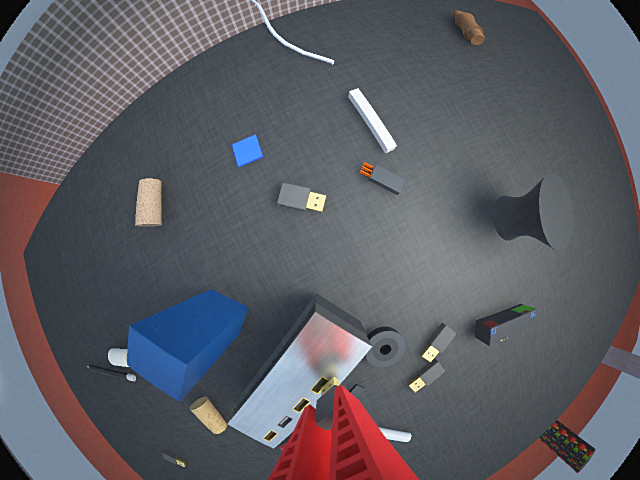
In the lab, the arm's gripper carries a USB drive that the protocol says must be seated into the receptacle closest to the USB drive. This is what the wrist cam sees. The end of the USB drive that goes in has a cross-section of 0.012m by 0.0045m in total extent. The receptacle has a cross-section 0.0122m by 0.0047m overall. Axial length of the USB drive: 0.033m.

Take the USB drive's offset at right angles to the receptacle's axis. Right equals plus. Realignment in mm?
-6.1 mm
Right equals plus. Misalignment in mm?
6.1 mm
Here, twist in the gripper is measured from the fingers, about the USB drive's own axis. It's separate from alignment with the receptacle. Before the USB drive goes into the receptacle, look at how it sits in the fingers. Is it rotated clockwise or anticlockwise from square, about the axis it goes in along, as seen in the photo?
It's rotated anticlockwise from square.
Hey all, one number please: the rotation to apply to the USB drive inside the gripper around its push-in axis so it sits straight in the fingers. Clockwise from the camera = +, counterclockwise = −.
8.7°
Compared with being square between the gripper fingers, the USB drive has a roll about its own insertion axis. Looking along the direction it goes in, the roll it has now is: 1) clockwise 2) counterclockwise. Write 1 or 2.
2
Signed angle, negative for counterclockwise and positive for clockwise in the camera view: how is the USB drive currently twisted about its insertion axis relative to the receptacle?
5.9°
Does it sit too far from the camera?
No.
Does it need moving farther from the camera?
Yes.
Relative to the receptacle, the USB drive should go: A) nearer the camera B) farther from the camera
B
